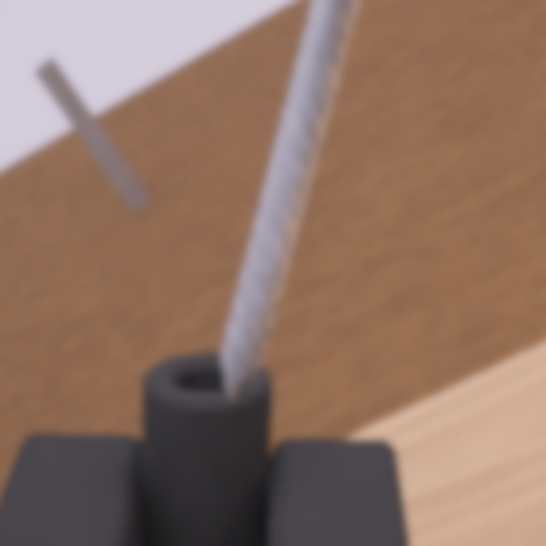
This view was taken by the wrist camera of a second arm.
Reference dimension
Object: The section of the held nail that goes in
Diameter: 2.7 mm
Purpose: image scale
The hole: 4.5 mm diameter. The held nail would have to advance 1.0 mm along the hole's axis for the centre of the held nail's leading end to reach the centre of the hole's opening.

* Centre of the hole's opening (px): [207, 375]
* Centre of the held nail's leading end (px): [228, 409]
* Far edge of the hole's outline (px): [207, 362]
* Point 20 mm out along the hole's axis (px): [208, 88]
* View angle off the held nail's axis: 63°
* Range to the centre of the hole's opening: 9.1 cm
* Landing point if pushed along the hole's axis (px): [227, 423]
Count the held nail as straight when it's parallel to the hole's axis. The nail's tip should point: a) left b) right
b
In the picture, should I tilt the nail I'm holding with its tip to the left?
No
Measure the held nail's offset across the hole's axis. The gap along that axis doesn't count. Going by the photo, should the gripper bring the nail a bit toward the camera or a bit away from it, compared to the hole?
A bit away from the camera, 7.3 mm.
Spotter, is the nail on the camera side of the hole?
Yes
